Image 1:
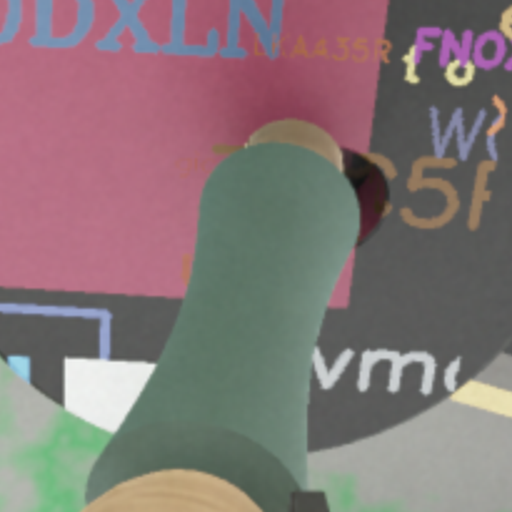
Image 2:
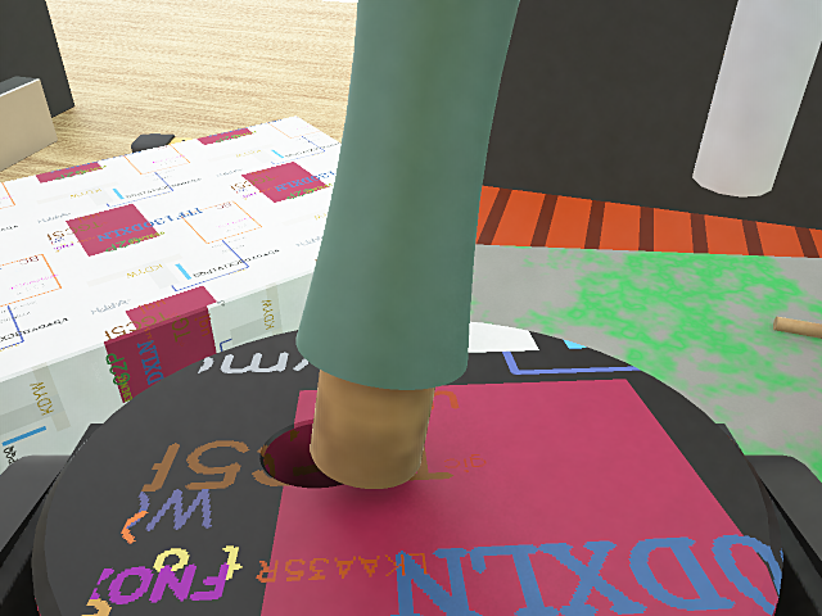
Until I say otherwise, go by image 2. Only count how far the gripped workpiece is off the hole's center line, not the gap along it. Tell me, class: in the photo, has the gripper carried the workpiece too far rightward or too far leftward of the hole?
It has carried it too far rightward.
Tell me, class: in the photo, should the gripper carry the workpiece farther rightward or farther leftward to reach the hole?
It should carry it farther leftward.
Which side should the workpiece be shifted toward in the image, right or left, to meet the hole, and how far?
Left, 3 mm
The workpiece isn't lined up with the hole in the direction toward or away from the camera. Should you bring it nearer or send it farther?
Farther
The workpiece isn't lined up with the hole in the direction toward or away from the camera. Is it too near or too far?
Too near
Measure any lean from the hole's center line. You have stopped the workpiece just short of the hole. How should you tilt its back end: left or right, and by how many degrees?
Left, 10°
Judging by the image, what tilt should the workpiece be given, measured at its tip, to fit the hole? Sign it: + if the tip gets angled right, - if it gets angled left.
10°
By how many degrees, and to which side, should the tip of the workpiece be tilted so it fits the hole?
10° to the right
